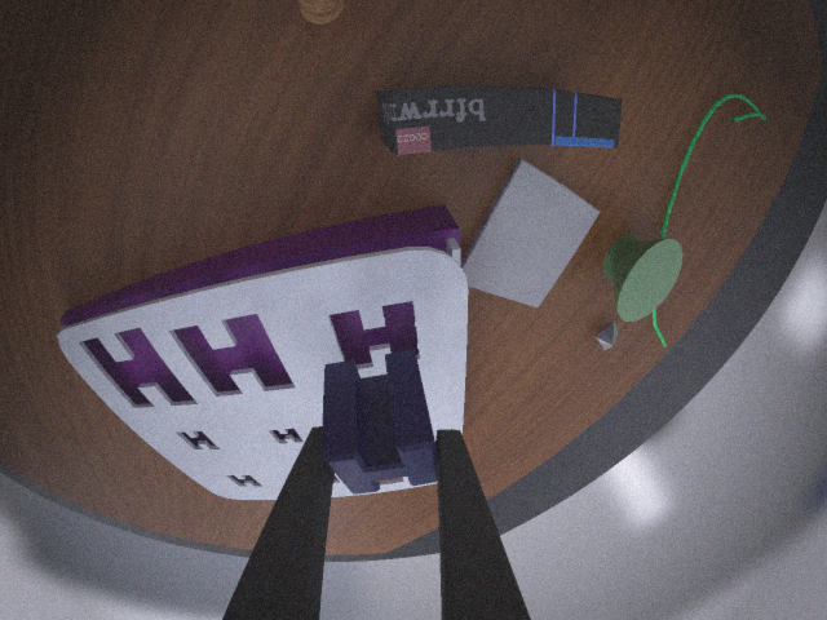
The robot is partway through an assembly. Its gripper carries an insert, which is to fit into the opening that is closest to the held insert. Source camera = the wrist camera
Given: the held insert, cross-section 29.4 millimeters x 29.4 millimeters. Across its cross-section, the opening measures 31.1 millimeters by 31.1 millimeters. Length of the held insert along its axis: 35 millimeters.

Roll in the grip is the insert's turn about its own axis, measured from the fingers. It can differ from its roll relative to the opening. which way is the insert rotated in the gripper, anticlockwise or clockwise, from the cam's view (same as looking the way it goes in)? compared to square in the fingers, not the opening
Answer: anticlockwise
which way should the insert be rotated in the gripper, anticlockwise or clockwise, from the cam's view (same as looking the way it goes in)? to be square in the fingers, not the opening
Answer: clockwise
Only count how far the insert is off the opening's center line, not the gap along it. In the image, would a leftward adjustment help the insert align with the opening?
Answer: No
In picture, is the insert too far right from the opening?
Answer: No
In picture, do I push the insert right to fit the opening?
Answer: Yes
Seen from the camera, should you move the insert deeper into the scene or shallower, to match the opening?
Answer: Shallower
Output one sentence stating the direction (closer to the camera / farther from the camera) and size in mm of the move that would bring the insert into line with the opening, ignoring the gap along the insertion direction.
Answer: Move it 3 mm closer to the camera.
